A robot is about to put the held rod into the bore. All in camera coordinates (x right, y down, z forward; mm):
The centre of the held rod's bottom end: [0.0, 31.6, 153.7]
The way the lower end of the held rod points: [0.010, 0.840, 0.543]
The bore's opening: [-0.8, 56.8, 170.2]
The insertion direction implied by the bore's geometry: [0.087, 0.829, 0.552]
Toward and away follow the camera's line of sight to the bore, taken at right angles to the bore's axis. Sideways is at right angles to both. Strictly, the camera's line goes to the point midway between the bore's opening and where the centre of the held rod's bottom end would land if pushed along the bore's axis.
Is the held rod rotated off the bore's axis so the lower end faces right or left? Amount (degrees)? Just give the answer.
4.5 degrees left
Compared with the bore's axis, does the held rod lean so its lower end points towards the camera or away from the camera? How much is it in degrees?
0.3 degrees towards
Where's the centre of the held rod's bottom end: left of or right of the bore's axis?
right
